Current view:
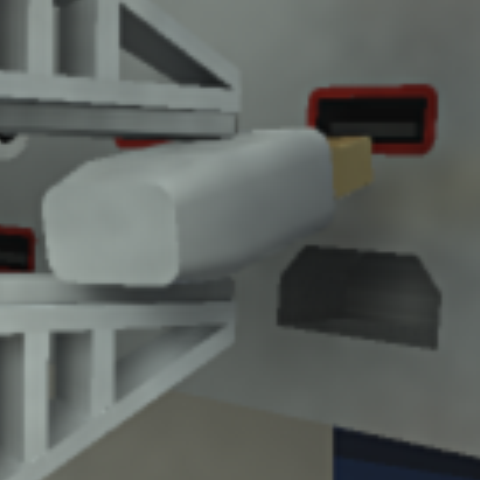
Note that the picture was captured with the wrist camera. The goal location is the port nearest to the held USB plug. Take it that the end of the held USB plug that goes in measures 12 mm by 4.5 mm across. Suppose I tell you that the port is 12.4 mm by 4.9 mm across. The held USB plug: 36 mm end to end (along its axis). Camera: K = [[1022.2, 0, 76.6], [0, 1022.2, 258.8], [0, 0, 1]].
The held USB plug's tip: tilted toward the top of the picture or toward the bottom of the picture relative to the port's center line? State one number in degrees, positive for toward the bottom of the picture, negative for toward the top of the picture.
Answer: -10.1
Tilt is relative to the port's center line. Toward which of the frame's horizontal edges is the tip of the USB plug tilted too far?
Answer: Toward the top edge
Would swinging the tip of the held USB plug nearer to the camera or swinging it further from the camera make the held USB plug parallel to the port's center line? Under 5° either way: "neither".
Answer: nearer
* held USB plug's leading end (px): (312, 162)
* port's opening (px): (368, 120)
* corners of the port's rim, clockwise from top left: (317, 97), (427, 95), (423, 144), (314, 142)
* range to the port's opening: 11.3 cm
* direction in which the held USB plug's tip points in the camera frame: [0.57, -0.21, 0.79]
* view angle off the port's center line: 26.8°
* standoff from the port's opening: 11.4 mm
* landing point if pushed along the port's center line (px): (365, 168)
